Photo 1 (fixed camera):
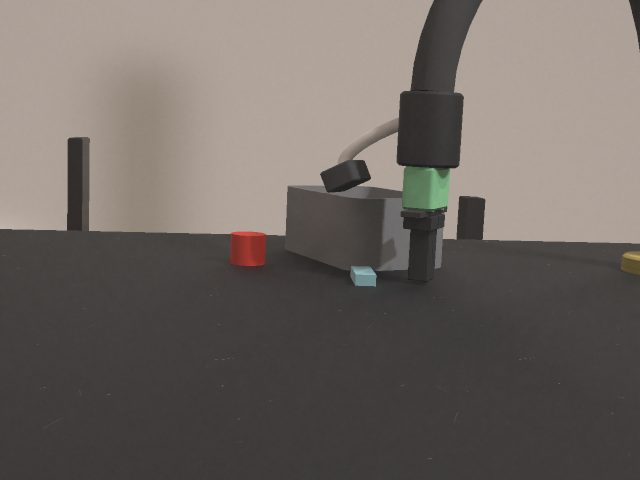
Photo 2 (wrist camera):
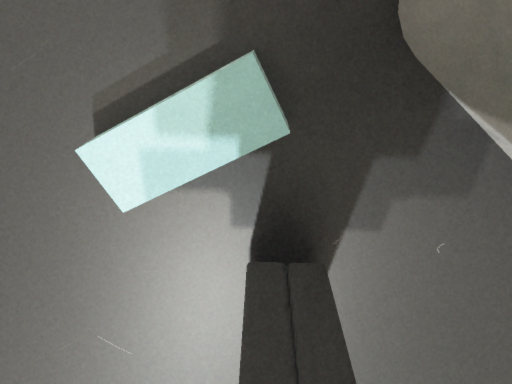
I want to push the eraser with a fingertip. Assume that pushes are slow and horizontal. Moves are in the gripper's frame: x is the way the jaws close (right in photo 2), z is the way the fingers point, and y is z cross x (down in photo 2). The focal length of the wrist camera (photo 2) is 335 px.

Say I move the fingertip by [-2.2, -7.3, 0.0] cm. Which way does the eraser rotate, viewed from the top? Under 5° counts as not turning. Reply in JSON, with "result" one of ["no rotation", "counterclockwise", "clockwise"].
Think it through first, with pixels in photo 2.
The push goes from [284, 285] to [215, 62].
In photo 2, it goes mostly up.
The center of mass is at [185, 135].
The push's line passes right of the center of mass.
Pushing up, right of the center of mass, turns it counterclockwise.
Answer: {"result": "counterclockwise"}
